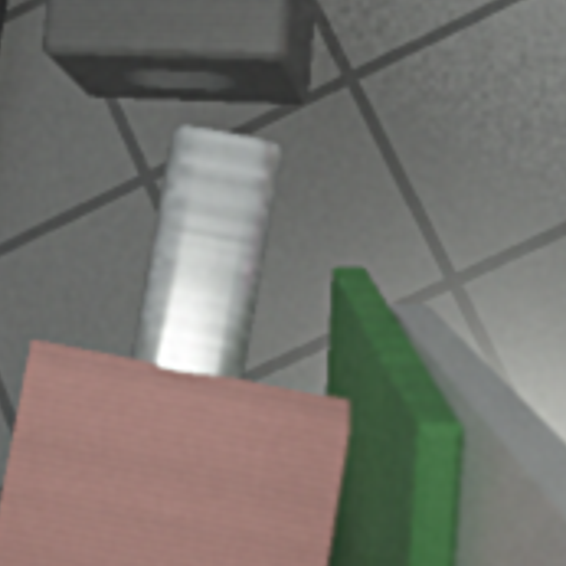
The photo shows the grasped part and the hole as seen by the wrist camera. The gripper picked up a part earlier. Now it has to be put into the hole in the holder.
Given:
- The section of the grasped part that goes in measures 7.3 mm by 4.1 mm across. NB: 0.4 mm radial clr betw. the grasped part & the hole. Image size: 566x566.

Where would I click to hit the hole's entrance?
(178, 80)
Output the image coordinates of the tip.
(227, 138)
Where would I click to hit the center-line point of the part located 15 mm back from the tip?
(187, 366)
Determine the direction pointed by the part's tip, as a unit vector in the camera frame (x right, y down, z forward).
[0.19, -0.97, 0.16]
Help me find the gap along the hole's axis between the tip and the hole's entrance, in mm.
4.7
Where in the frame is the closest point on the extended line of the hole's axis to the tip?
(172, 147)
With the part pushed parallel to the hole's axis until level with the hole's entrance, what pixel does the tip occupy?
(233, 67)
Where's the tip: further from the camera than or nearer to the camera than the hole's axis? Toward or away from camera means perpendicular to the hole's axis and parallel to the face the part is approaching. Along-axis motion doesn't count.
nearer
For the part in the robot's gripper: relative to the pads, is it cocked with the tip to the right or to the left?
right
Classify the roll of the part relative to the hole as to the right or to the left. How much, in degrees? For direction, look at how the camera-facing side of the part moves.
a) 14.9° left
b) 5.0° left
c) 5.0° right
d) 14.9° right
d
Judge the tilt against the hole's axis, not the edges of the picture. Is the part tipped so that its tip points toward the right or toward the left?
Its tip points toward the right.
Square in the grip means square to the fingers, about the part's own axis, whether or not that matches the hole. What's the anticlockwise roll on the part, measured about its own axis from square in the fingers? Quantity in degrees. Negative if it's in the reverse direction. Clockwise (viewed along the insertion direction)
0.3
